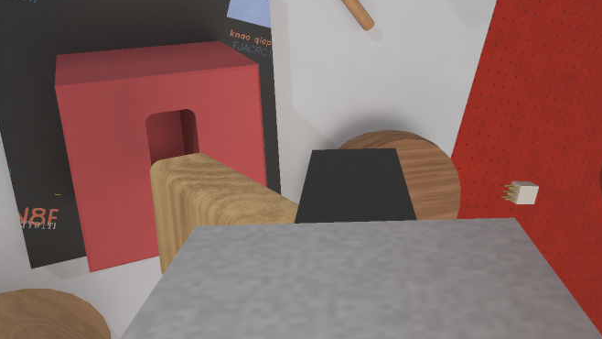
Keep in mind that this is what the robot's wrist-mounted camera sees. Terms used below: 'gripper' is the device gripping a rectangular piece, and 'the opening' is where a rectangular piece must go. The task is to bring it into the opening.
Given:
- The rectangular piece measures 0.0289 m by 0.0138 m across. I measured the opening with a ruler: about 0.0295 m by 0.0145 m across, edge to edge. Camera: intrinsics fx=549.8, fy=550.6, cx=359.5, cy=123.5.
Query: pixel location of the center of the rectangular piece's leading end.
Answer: (185, 215)

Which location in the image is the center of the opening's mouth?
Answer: (175, 157)

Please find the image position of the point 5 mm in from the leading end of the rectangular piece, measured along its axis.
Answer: (193, 221)

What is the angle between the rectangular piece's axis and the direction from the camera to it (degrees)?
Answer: 28°

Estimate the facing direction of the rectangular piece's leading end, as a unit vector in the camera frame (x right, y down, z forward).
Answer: [-0.61, -0.17, 0.77]

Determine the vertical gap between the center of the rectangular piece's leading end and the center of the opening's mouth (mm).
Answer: 43.0 mm

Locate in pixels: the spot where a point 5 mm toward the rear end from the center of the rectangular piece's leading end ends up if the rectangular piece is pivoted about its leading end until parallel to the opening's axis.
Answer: (189, 224)

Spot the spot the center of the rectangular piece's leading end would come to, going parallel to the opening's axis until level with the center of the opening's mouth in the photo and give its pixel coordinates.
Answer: (158, 156)

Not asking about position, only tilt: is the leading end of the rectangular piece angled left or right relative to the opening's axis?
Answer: Left

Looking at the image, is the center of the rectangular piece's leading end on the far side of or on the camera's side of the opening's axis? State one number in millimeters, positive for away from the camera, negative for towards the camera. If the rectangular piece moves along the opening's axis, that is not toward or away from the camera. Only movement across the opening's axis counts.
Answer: -2.6

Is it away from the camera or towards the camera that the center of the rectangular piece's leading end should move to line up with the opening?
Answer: Away

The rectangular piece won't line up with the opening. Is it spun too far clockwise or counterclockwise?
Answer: It's spun 2° too far clockwise.

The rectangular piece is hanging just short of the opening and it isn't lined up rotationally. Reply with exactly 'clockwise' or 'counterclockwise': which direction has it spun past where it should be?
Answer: clockwise

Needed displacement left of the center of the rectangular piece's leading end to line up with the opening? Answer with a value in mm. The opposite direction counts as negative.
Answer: -4.3

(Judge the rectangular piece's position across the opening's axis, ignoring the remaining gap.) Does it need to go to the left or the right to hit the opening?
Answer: right

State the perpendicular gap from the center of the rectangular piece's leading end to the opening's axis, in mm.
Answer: 5.0 mm
